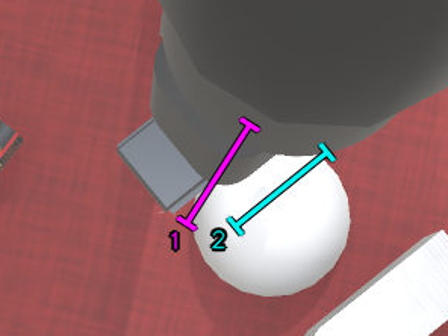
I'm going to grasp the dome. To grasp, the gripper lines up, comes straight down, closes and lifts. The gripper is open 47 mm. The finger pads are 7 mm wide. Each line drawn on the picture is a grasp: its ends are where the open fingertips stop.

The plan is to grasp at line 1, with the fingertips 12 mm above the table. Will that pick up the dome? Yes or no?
No
